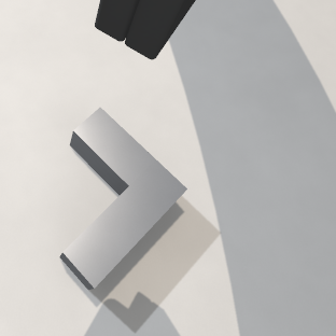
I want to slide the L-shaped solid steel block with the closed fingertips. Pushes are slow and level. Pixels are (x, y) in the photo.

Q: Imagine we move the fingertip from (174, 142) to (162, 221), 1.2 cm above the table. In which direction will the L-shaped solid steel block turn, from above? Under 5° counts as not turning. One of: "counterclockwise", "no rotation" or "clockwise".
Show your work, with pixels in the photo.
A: In the photo, it goes mostly down.
The center of mass is at (117, 195).
The push's line passes right of the center of mass.
Pushing down, right of the center of mass, turns it clockwise.
Answer: clockwise
